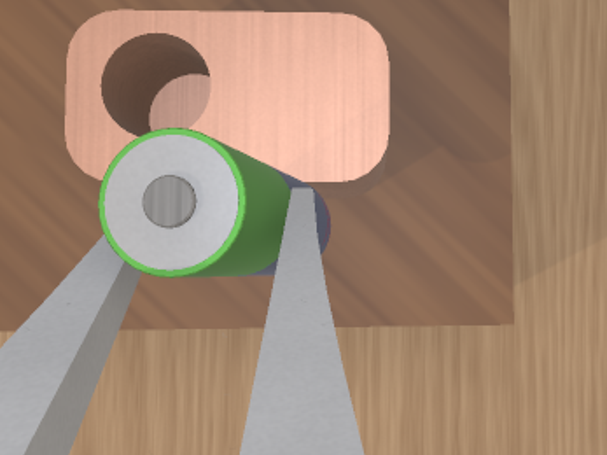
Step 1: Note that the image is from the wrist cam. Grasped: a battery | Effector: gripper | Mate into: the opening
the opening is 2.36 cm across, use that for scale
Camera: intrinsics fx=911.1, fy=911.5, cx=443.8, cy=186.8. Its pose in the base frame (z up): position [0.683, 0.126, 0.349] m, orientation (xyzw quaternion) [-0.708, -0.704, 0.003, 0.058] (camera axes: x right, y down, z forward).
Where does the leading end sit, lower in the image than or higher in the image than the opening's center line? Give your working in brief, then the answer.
Leading end at x=283, y=226, opening at x=156, y=85
Gap along the axis ≈ 2.3 mm
Pushed straight in, it lands at x=284, y=226
Its miss has a component of 139.7 px down in the image
Scale that way ≈ 4.56 px/mm
Offset = 139.7 / 4.56 = 30.6 mm
So: lower
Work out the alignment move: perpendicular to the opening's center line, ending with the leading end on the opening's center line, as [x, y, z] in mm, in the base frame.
[-30.9, -27.8, 0.0]
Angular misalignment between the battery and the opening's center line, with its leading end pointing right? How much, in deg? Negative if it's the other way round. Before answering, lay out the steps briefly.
Leading end at x=283, y=226
50 mm back along its center line: x=213, y=211
If it were straight, that would be at x=252, y=212
The difference has a component of 39.0 px left
At about 6.31 px/mm, that's 39.0 / 6.31 = 6.2 mm
Its back end leans asin(6.2 / 50) = 7° that way, so its leading end points right
So: 7
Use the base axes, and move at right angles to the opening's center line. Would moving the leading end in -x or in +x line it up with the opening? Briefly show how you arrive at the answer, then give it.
Move right ≈ -28.1 mm, along [0.01, 1.00, 0.00]
Move down in the image ≈ -30.7 mm, along [1.00, -0.01, 0.00]
x: -28.1 × 0.01 + -30.7 × 1.0 = -31.0 mm
So: -x
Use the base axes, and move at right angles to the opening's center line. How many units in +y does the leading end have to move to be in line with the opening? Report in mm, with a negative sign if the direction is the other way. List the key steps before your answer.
Move right ≈ -28.1 mm, along [0.01, 1.00, 0.00]
Move down in the image ≈ -30.7 mm, along [1.00, -0.01, 0.00]
y: -28.1 × 1.0 + -30.7 × -0.01 = -27.8 mm
So: -27.8
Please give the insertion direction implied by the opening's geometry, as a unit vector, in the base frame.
[0.00, 0.00, -1.00]
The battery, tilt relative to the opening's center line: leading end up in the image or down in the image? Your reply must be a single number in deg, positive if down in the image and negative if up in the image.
0
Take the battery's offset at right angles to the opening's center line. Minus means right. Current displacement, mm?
-28.1 mm
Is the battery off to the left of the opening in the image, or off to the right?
It's off to the right.
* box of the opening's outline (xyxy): [101, 33, 210, 138]
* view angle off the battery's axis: 13°
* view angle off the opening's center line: 17°
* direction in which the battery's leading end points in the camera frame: [0.05, 0.09, 0.99]
